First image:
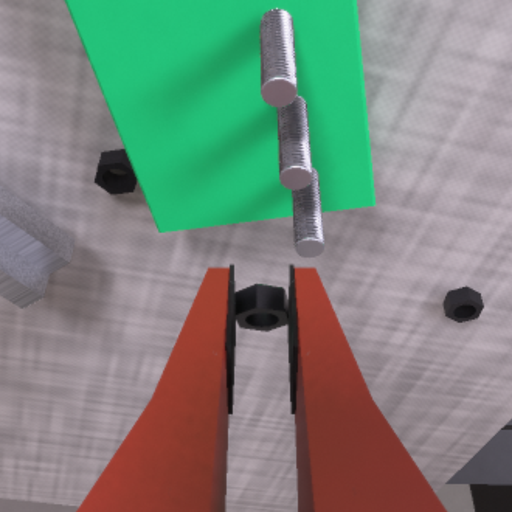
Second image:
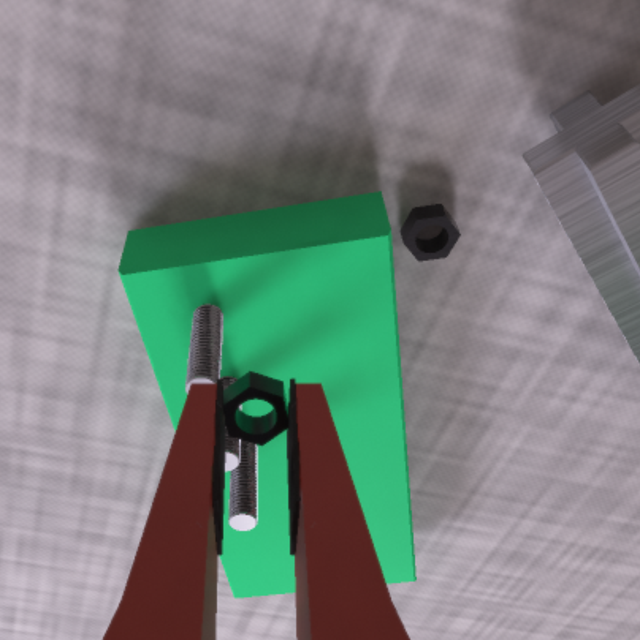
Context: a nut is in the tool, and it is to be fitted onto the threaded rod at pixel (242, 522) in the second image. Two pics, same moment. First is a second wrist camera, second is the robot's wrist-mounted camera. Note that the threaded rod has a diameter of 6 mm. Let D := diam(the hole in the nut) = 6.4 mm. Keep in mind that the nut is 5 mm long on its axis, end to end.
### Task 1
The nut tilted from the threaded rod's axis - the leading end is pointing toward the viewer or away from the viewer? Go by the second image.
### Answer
away
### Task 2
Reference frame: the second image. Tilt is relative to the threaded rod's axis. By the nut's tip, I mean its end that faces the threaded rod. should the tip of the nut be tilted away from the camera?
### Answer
no
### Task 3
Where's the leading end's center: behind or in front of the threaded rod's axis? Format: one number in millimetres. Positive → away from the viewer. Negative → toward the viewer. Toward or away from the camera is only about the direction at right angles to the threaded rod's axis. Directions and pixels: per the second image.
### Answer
-42
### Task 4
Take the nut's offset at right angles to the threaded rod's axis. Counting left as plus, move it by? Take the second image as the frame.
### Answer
2 mm
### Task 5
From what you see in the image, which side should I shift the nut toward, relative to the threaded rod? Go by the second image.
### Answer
The left
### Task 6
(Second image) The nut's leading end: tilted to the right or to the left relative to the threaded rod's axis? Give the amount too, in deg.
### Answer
0 deg
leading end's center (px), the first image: [261, 295]
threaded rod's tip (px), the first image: [279, 93]
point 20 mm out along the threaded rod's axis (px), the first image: [281, 178]
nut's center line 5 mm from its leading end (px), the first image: [262, 319]
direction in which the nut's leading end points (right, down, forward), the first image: [-0.01, -0.84, 0.54]
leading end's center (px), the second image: [256, 399]
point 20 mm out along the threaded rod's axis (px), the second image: [241, 611]
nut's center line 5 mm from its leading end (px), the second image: [255, 416]
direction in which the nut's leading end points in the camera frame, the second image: [0.01, -0.47, 0.88]
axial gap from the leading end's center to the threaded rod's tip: 8 mm
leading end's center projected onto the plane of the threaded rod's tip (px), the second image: [256, 368]
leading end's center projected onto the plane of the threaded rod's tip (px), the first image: [261, 265]
